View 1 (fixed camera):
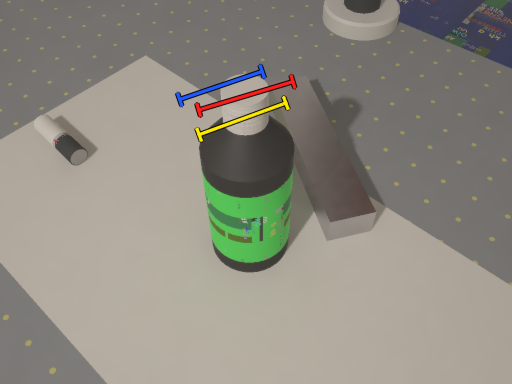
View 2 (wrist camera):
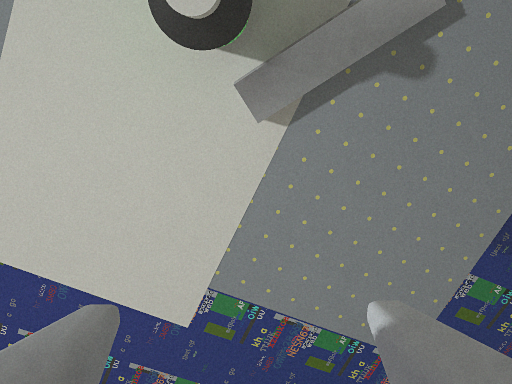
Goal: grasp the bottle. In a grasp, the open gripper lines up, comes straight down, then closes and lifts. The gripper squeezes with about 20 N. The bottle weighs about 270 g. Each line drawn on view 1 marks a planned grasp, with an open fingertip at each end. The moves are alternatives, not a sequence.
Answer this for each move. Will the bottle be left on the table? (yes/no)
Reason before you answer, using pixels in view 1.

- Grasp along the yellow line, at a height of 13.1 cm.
Open fingertips: [199, 134] and [285, 103]
Way in: clear.
The fingers overlap it by 2.4 cm from their tips.
Width at the pads: 2.7 cm
Once gripped, the pads press on it head-on.
Weight: about 270 g
Center of mass: [248, 189], 0.2 cm horizontally from the middle of where it's gripped
The pads can hold that.
Answer: no

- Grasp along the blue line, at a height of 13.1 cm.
Open fingertips: [179, 99] and [262, 71]
Way in: clear.
Between the pads: nothing. They close 2.0 cm to the side of it.
Answer: yes
